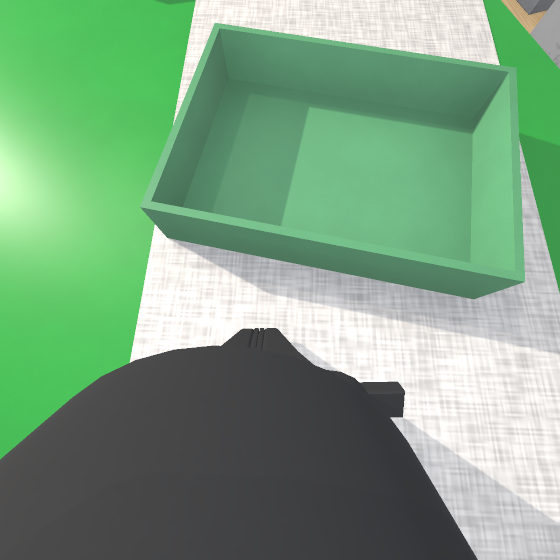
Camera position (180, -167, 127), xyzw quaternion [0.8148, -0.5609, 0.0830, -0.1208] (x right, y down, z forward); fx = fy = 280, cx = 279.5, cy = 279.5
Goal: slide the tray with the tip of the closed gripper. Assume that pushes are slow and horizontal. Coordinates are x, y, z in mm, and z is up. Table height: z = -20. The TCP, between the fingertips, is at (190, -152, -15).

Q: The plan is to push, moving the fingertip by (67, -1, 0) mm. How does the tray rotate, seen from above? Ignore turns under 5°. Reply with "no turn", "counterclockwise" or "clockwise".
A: no turn
